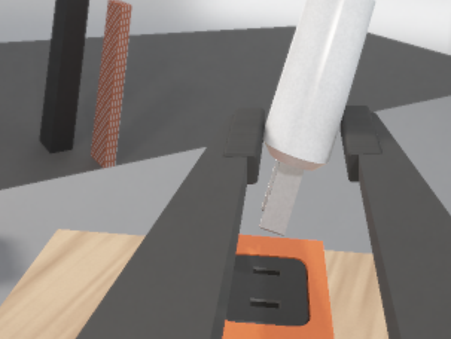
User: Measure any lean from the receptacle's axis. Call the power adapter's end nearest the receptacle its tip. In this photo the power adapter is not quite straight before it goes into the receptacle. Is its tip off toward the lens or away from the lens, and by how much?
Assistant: Toward the lens, 9.5°

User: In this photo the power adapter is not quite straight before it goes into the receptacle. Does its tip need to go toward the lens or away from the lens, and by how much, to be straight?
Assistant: Away from the lens, 9.5°

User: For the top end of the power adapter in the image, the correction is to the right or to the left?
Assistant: left
